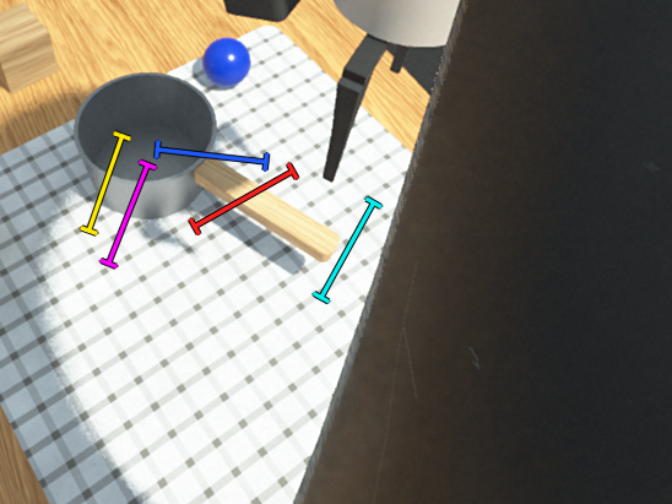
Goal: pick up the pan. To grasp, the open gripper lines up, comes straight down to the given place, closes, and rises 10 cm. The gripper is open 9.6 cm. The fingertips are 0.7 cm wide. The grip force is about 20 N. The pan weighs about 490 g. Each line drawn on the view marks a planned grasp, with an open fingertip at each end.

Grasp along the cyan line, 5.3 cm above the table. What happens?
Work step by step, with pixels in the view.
Open fingertips: (321, 297) and (373, 202)
Way in: clear.
Between the pads: nothing. They close 0.4 cm to the side of it.
Answer: The fingers miss it, and close on air.
